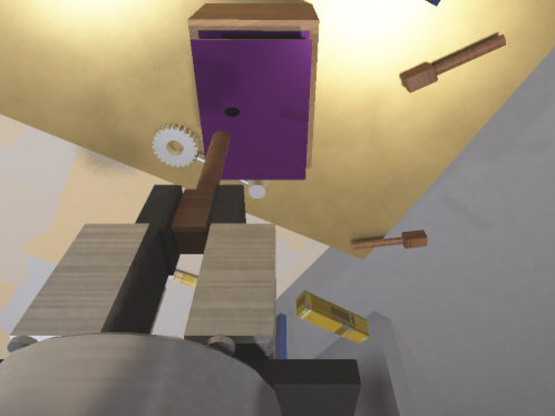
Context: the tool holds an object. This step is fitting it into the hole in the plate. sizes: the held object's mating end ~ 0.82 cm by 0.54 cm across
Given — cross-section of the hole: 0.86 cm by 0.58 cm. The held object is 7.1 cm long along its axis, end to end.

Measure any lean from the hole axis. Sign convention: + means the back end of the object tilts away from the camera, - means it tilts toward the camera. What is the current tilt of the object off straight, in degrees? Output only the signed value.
+2

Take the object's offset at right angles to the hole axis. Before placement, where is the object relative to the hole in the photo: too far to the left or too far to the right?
It's too far to the left.

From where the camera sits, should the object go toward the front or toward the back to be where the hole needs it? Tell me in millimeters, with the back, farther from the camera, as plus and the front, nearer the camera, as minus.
+5.5 mm

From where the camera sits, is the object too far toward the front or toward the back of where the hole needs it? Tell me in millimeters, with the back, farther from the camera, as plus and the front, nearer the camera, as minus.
-5.5 mm

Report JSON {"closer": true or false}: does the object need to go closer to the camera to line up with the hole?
{"closer": false}
